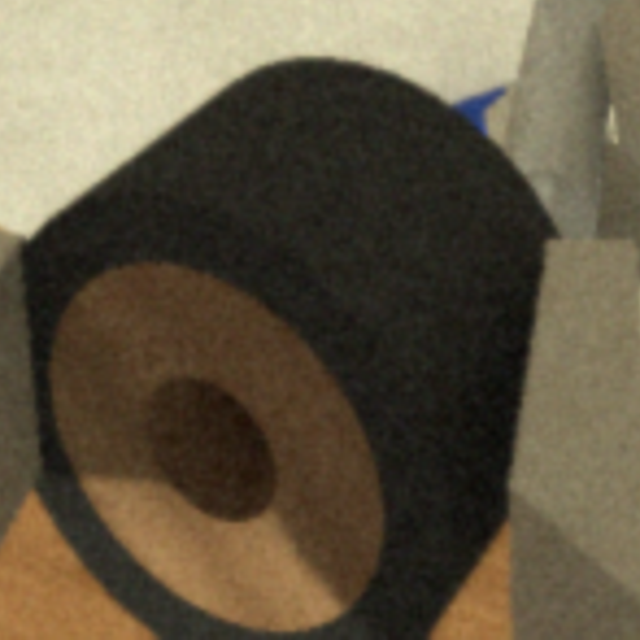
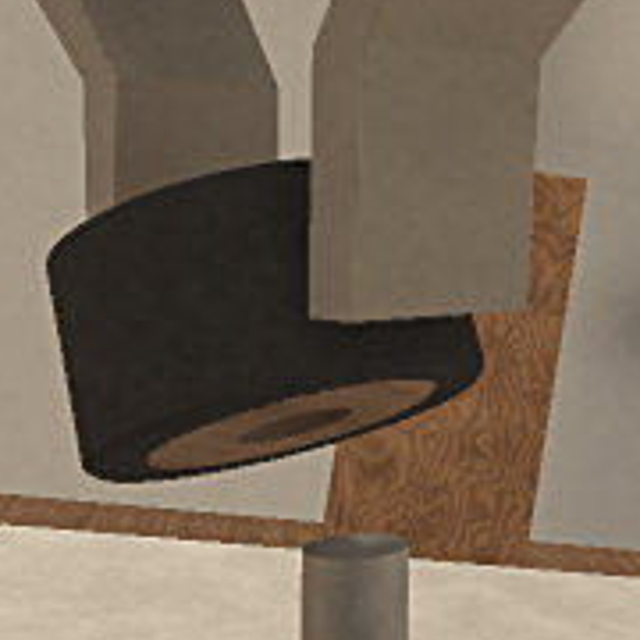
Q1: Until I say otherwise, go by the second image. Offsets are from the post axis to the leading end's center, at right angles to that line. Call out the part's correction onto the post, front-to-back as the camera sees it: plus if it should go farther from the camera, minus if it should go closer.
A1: -10.6 mm

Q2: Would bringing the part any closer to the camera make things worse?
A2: No

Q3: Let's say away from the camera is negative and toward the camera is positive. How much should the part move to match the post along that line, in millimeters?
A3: +10.6 mm

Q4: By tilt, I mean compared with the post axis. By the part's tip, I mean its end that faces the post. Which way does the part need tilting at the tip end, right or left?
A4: Left

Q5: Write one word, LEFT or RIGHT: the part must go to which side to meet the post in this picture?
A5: RIGHT

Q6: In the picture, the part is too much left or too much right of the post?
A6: Too much left

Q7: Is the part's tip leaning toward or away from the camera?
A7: It's leaning toward the camera.

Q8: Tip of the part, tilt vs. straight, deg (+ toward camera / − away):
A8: 19°
